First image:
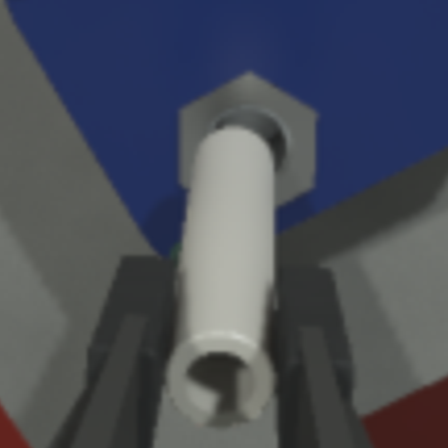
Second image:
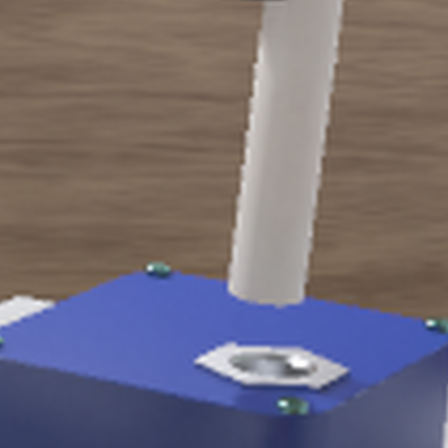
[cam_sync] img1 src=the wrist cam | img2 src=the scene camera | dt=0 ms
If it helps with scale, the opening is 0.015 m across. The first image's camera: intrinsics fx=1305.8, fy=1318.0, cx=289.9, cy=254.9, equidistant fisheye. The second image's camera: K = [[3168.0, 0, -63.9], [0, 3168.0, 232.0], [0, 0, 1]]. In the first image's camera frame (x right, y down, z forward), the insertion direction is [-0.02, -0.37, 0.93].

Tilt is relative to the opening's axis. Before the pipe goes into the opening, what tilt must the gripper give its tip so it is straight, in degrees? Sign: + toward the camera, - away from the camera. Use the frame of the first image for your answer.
-3°

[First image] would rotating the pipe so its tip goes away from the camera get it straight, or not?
yes

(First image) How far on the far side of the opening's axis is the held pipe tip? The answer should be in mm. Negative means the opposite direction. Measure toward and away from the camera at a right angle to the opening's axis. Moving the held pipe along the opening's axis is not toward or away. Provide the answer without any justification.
-1.1

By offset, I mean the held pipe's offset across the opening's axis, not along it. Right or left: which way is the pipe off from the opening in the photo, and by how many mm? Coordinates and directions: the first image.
Left, 2.5 mm

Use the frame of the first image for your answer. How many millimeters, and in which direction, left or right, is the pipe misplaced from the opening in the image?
2.5 mm, left
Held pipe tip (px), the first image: (233, 165)
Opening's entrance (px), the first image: (247, 148)
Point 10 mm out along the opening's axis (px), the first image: (247, 164)
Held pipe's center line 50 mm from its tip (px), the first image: (225, 287)
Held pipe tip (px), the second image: (265, 293)
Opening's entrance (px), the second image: (272, 365)
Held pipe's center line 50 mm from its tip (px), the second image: (299, 37)
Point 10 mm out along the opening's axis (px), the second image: (277, 314)
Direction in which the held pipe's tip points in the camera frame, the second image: [-0.10, 0.96, 0.27]
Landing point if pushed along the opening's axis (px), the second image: (258, 364)
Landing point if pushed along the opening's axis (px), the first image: (235, 142)
